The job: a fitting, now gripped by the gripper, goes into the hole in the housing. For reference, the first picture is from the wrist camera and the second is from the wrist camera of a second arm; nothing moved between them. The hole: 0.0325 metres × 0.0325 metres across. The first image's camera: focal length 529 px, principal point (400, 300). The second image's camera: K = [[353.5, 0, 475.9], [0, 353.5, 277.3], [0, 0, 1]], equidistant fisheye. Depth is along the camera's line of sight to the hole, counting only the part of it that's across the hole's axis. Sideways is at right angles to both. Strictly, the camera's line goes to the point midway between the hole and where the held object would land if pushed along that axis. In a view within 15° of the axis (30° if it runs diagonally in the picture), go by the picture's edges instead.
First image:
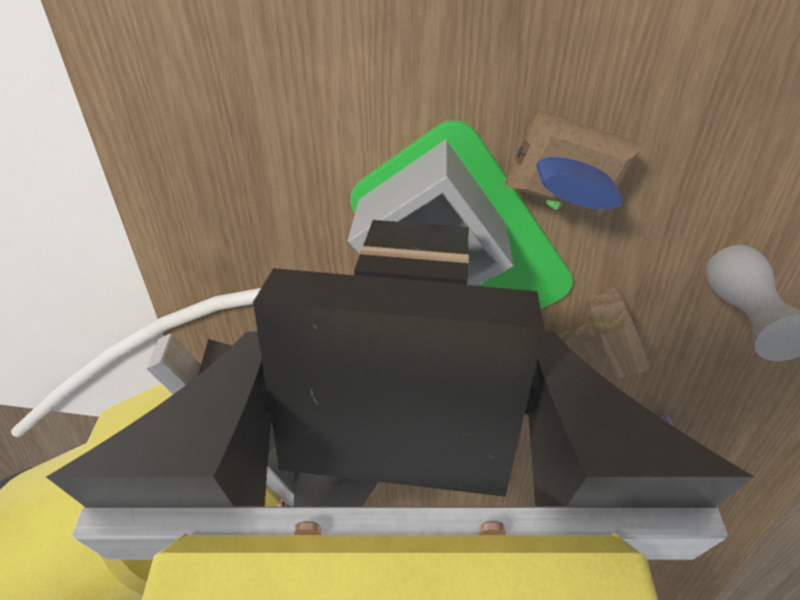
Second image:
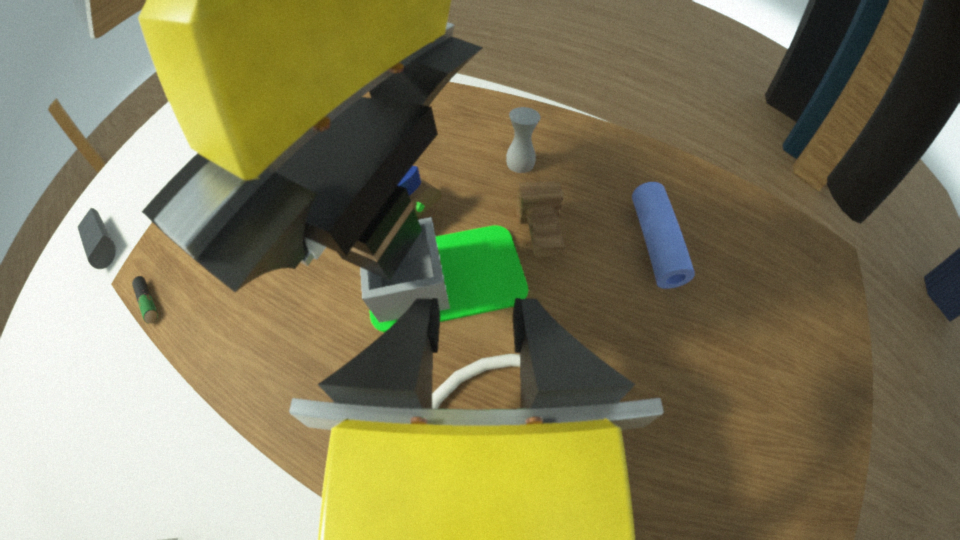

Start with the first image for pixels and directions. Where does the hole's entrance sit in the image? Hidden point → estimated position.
(430, 254)
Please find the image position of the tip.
(418, 262)
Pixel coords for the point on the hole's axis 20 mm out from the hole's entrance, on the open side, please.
(429, 287)
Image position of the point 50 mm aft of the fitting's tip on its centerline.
(400, 362)
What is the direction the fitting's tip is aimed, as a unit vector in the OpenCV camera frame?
[0.12, -0.56, 0.82]
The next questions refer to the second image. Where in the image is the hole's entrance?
(398, 255)
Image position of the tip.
(382, 246)
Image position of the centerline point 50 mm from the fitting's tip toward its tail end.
(343, 176)
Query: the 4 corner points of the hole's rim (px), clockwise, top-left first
(366, 237), (424, 224), (433, 276), (370, 289)
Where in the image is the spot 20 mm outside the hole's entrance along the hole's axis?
(389, 233)
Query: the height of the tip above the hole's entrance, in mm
11.8 mm
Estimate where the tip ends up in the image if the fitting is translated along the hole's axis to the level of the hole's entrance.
(387, 258)
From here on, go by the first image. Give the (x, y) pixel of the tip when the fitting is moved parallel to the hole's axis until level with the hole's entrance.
(419, 243)
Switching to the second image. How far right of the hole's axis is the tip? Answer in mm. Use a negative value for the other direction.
-5.5
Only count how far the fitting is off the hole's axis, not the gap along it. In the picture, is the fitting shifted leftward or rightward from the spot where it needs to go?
It's shifted leftward.
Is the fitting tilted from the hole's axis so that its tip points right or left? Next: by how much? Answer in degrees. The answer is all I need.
right, 4 deg
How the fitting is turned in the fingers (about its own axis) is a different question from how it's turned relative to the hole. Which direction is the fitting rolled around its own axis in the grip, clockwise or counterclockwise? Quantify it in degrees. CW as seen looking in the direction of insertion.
clockwise, 2 deg
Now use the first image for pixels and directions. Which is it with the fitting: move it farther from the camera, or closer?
Move it farther from the camera, 3.9 mm.
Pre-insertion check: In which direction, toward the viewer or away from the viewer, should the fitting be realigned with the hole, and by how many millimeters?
Away from the viewer, 3.9 mm
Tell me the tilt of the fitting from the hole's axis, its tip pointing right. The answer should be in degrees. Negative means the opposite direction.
3
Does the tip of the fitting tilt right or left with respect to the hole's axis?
right
